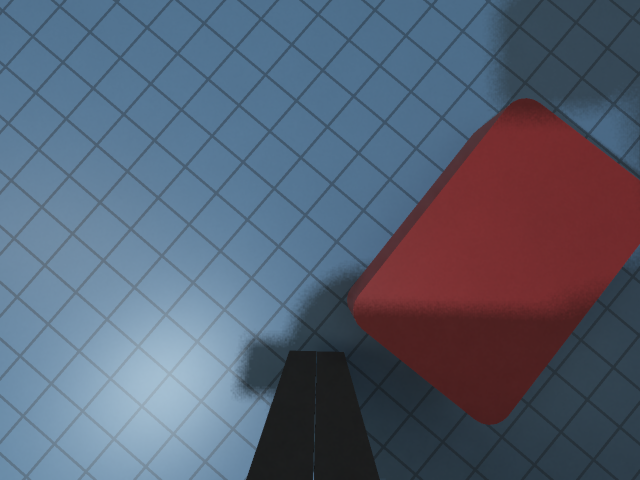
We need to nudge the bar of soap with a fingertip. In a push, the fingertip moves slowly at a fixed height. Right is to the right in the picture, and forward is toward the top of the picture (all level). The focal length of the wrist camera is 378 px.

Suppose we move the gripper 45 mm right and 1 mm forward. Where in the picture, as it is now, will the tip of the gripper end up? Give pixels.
(465, 359)

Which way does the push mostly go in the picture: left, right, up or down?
right

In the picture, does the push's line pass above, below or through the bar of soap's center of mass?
Below it

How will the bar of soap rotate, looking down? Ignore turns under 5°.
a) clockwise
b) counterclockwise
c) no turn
b
